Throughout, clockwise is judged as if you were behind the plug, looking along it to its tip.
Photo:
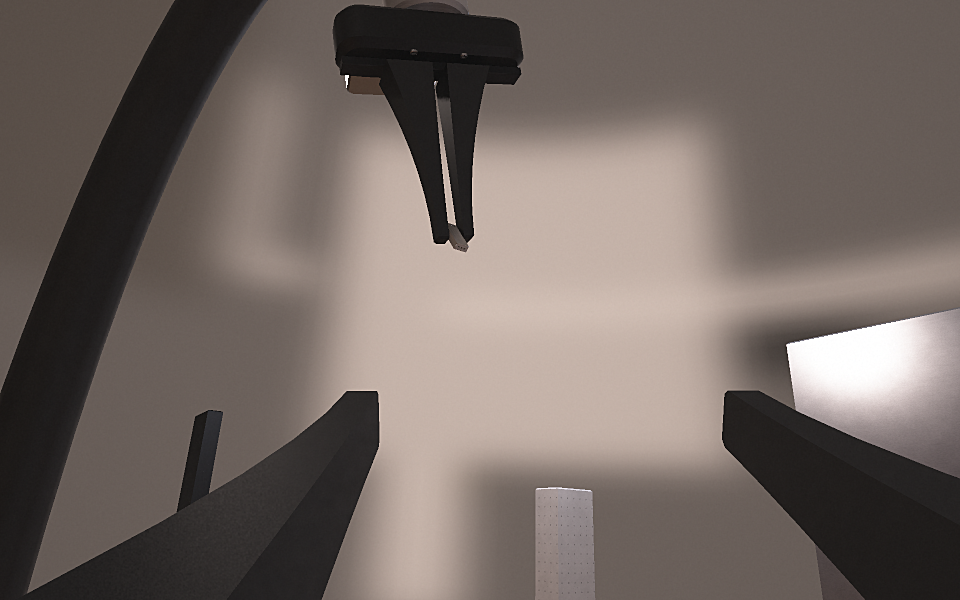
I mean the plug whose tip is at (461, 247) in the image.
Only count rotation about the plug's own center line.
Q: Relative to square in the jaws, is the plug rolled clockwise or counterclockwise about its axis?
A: Counterclockwise
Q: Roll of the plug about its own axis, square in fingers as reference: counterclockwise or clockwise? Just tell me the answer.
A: Counterclockwise
